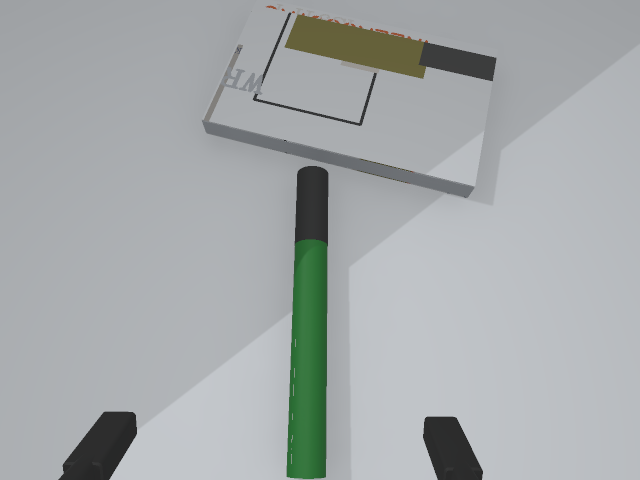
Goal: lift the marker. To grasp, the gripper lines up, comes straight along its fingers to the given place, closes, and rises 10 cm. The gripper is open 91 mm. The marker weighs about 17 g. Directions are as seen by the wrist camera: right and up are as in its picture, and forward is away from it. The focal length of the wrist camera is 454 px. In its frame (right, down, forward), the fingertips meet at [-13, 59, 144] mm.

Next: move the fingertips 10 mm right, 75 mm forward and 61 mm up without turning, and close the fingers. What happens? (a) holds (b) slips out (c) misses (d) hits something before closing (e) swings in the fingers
a
